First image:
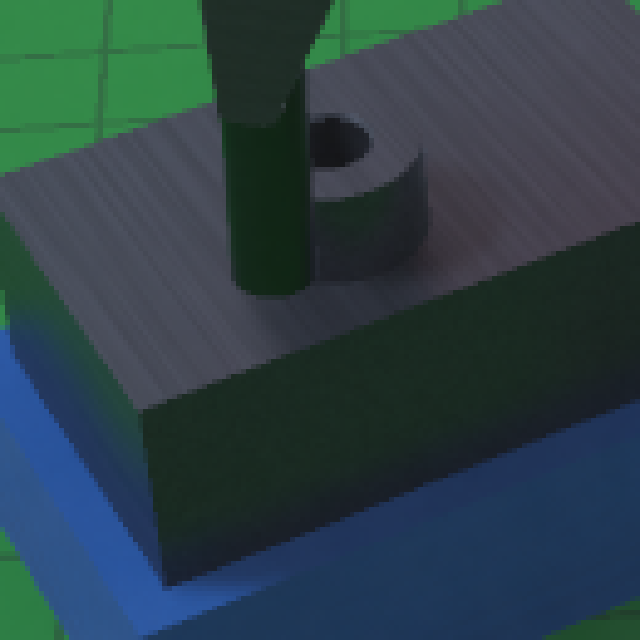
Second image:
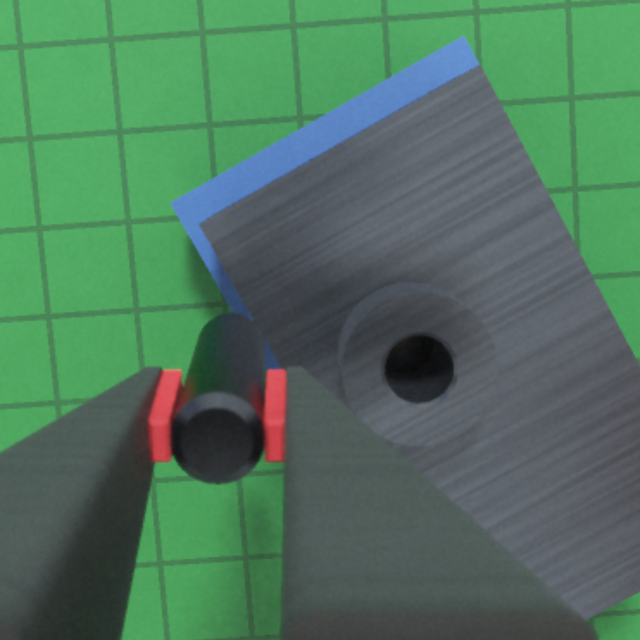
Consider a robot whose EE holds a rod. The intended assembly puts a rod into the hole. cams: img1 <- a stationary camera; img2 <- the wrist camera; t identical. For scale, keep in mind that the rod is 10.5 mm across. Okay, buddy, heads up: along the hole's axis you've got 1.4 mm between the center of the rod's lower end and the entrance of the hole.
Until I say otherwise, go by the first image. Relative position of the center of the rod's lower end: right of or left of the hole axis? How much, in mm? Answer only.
Left, 8.5 mm
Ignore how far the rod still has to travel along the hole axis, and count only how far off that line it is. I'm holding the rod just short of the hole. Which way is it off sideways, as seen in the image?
Left.
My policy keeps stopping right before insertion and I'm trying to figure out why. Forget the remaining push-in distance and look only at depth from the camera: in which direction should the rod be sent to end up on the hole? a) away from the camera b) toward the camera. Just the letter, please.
a
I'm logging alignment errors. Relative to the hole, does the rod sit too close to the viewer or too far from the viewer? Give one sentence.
It sits too close to the viewer.
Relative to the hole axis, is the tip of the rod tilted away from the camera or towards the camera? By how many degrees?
Towards, 1°
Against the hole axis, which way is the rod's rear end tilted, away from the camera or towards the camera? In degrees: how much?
Away, 1°
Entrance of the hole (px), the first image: [328, 140]
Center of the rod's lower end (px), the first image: [275, 279]
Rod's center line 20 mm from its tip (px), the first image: [266, 147]
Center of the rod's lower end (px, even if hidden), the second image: [231, 344]
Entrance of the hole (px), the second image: [419, 370]
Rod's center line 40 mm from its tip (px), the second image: [220, 419]
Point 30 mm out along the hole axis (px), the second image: [449, 418]
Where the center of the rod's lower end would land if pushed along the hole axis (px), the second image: [231, 342]
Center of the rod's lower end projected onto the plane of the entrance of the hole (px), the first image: [276, 288]
